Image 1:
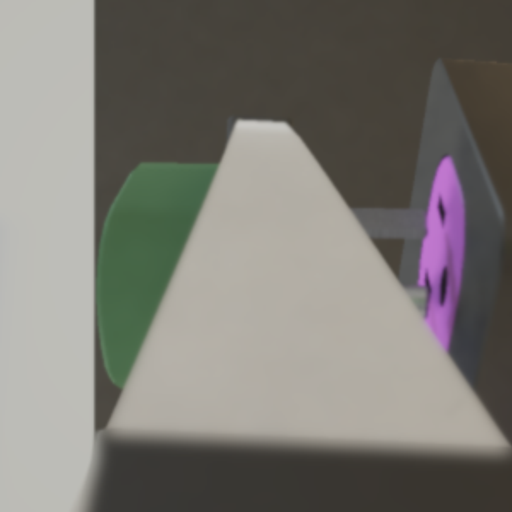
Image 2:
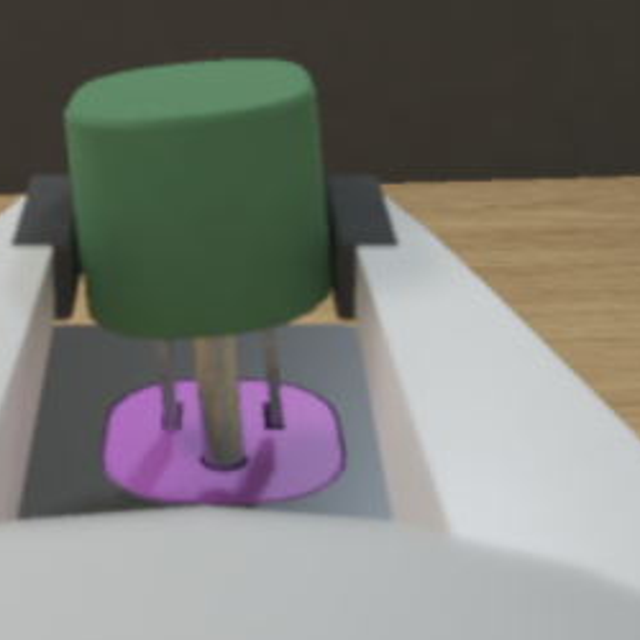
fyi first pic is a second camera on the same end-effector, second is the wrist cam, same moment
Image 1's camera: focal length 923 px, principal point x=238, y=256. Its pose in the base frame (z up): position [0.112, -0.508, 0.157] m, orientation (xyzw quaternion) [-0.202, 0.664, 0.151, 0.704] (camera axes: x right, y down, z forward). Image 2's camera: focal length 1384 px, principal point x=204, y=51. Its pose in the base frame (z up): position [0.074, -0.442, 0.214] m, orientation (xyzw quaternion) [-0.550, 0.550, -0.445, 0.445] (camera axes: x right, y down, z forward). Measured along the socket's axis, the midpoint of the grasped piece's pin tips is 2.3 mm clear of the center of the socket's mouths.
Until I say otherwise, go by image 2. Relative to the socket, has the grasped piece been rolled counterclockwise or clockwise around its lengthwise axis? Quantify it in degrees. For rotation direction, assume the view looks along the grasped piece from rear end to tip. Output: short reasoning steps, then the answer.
Across its tip, its midline runs from x=164, y=443 to x=284, y=432
Matched to the socket, that would run from x=164, y=443 to x=284, y=432
So it's rolled about 0°
=> 0°
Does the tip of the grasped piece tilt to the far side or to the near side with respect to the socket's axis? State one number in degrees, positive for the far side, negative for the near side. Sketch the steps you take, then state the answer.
Tip at x=224, y=437
30 mm back along its center line: x=200, y=191
If it were straight, that would be at x=225, y=194
The difference has a component of 4.7 px to the far side
At about 2.71 px/mm, that's 4.7 / 2.71 = 1.7 mm
Its rear end leans asin(1.7 / 30) = 3° that way, so its tip points to the near side
=> -3
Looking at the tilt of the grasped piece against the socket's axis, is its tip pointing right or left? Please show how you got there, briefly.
Tip at x=224, y=437
30 mm back along its center line: x=200, y=191
If it were straight, that would be at x=225, y=194
The difference has a component of 25.3 px left
At about 8.77 px/mm, that's 25.3 / 8.77 = 2.9 mm
Its rear end leans asin(2.9 / 30) = 6° that way, so its tip points right
=> right
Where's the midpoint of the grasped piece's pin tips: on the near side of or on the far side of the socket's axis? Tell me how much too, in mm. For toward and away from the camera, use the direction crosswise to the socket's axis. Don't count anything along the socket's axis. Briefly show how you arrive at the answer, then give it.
Image 2: tip at x=224, y=437, socket at x=223, y=435
Image 1: tip at x=426, y=281, socket at x=438, y=265
Let g be the gap along the axis, d the offset away from image 2's camera, and s the offset to the right in image 2
s ≈ 0.2 mm
In image 2 it looks -0.3 mm out along the axis: 0.89 g + 0.46 d = -0.3
In image 1 it looks 2.3 mm across the axis (down is positive): -0.49 d - 0.87 s = 2.3
Solving: g = 2.3 mm, d = -5.0 mm
=> near side, 5.0 mm
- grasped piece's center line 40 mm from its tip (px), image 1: x=145, y=272
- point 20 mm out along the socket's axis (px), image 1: x=299, y=254
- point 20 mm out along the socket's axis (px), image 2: x=223, y=280
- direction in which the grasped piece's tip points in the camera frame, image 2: [0.10, 0.98, 0.15]
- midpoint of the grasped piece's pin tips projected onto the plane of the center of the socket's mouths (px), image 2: x=224, y=455
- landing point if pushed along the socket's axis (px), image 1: x=442, y=282
